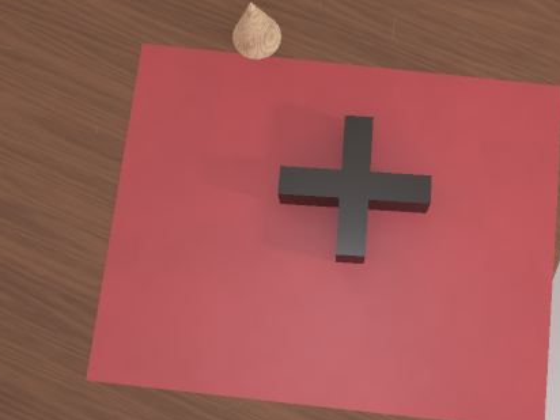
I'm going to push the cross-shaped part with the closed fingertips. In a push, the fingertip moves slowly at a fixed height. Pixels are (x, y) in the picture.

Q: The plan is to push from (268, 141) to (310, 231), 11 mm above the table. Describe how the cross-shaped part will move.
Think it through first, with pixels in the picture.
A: In the picture, it goes mostly down.
The center of mass is at (354, 189).
The push's line passes left of the center of mass.
Pushing down, left of the center of mass, turns it counterclockwise.
Answer: It slides, and turns counterclockwise by about 40° (seen from above).
